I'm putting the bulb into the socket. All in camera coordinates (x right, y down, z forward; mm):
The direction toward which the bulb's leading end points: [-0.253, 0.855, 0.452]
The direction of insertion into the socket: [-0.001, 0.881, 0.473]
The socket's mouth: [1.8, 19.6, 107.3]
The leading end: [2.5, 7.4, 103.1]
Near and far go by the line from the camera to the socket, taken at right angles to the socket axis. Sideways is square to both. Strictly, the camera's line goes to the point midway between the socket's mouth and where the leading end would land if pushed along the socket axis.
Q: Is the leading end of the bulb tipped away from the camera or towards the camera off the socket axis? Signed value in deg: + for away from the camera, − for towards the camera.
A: -1
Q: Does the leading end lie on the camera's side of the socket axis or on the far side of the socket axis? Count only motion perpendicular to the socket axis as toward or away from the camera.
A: far side
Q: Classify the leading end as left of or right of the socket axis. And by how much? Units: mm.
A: 1 mm right
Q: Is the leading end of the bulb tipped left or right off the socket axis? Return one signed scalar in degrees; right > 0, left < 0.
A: -15
